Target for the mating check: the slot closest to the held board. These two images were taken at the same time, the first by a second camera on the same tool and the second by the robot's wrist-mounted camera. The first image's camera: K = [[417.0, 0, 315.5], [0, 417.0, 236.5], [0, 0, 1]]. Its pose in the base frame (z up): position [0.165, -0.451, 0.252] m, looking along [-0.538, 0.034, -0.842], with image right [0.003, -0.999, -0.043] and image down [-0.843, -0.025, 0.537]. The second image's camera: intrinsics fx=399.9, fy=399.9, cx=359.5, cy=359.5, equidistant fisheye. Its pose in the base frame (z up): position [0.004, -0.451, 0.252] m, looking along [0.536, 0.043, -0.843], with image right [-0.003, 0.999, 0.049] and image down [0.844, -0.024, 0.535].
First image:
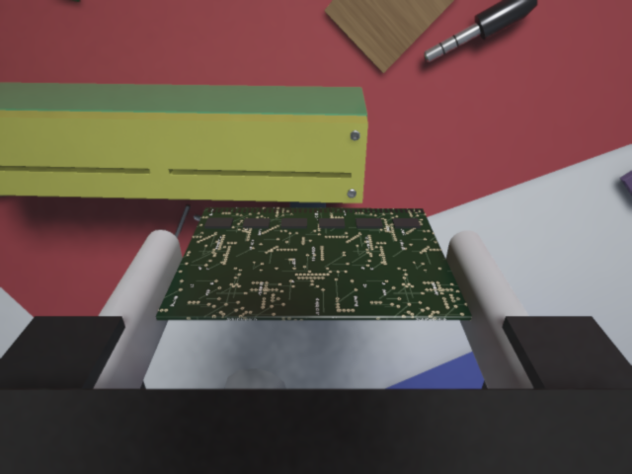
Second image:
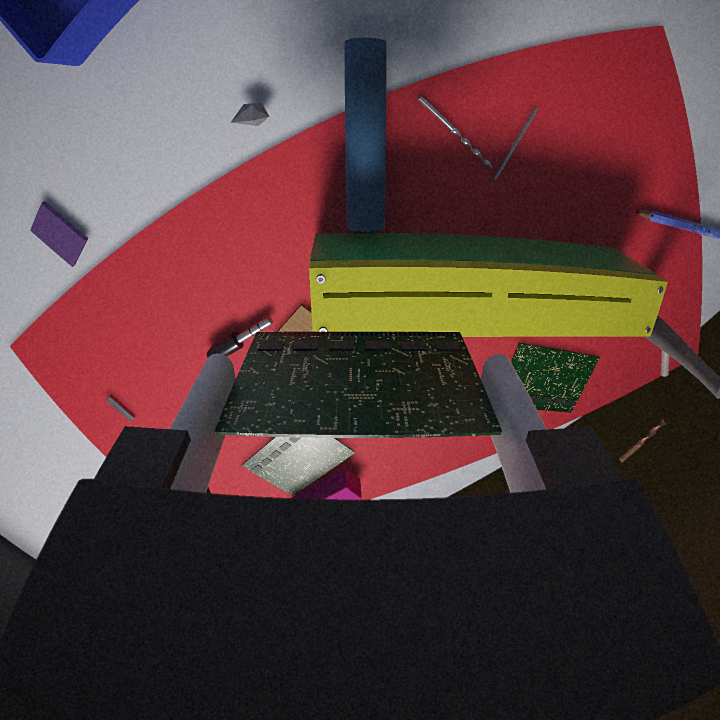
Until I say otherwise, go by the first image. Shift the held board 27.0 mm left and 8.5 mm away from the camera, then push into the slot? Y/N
No. Swing the held board's rear end 2.5° left, pivoting on its leading end. Then make that move, and guide it straight in.
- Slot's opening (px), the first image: (259, 173)
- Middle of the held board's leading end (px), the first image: (314, 209)
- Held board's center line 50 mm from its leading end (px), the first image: (314, 289)
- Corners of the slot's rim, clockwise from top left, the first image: (170, 169), (348, 173), (348, 178), (171, 174)
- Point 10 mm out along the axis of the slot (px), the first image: (255, 182)
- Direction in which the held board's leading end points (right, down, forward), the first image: [0.00, -0.54, 0.84]
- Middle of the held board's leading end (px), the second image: (358, 332)
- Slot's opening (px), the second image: (410, 294)
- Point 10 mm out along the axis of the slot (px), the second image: (414, 302)
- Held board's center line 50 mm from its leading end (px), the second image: (358, 409)
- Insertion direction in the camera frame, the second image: [-0.05, -0.54, 0.84]
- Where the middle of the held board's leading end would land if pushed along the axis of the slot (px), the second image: (354, 297)
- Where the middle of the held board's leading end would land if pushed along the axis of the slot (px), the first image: (317, 172)
